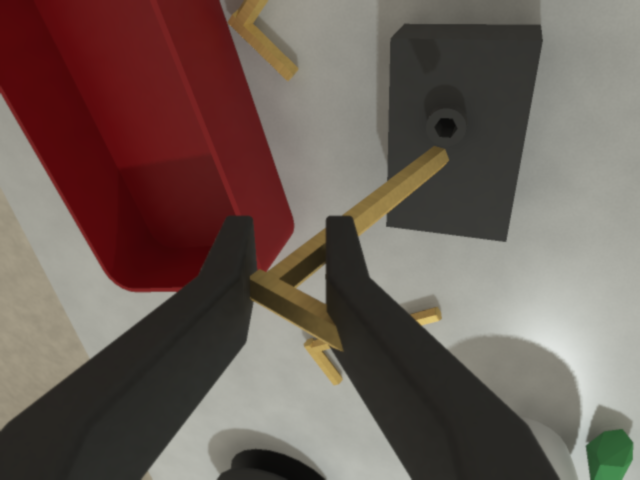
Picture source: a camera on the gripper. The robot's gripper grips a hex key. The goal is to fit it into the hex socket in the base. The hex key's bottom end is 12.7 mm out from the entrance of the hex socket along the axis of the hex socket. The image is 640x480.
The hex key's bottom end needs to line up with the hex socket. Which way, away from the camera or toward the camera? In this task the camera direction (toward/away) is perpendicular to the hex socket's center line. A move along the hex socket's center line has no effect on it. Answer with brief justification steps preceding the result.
Leading end at [439, 156], hex socket at [445, 127]
Gap along the axis ≈ 12.7 mm
Pushed straight in, it lands at [444, 141]
Its miss has a component of 13.3 px away from the camera
Scale that way ≈ 2.82 px/mm
Offset = 13.3 / 2.82 = 4.7 mm
Answer: Toward
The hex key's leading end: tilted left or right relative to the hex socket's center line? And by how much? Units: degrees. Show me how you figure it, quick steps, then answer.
Leading end at [439, 156]
50 mm back along its center line: [348, 227]
If it were straight, that would be at [411, 239]
The difference has a component of 64.5 px left
At about 3.97 px/mm, that's 64.5 / 3.97 = 16.2 mm
Its tail end leans asin(16.2 / 50) = 19° that way, so its leading end points right
Answer: Right, 19 degrees
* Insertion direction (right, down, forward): [0.32, -0.54, 0.78]
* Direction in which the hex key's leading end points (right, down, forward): [0.62, -0.48, 0.62]
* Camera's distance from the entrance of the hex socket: 17.8 cm
